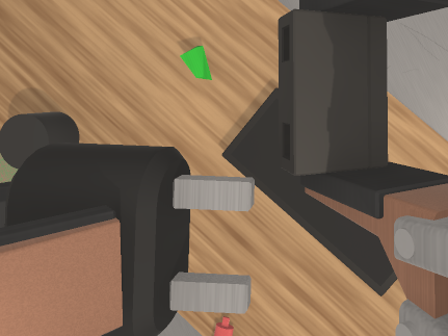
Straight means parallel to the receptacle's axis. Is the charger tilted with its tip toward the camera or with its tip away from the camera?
It's tilted 24.8° with its tip toward the camera.

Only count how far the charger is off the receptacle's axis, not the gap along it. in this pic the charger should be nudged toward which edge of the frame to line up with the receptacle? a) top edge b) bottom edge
a

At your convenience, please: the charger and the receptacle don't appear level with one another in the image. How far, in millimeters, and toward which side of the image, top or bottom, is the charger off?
Toward the bottom, 33 mm

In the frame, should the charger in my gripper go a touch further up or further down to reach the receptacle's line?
up

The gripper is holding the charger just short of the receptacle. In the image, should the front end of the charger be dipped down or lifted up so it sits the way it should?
up

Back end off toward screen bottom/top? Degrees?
Toward screen top, 7.2°

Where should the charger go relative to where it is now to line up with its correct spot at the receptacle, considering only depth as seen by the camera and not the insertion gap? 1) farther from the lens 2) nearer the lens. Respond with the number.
2

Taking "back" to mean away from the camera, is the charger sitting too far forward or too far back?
too far back

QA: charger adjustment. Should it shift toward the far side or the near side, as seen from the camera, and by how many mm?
Near side, 7 mm
